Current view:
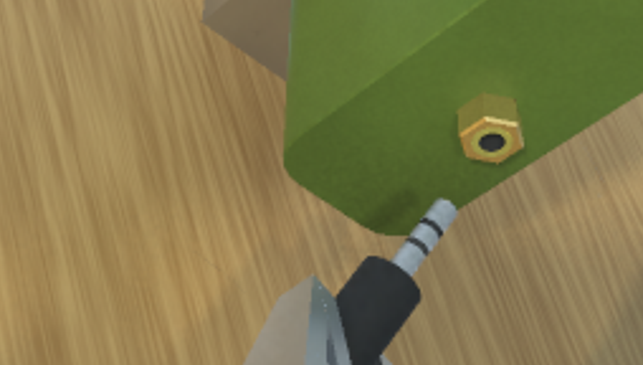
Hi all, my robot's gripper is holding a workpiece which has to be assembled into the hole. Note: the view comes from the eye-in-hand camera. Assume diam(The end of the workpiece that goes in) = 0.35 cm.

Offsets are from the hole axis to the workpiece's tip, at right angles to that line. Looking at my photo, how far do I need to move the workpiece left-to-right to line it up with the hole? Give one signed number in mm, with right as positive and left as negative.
+6.7 mm
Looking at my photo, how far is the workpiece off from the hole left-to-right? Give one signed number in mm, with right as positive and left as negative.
-6.7 mm
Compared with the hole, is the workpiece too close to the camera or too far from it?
Too close
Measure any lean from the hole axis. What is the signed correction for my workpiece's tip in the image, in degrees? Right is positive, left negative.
-34°
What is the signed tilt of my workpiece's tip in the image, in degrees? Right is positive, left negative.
34°
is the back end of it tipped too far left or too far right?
left
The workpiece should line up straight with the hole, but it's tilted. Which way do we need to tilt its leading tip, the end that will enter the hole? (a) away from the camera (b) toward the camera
a
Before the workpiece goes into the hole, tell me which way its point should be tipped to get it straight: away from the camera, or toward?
Away
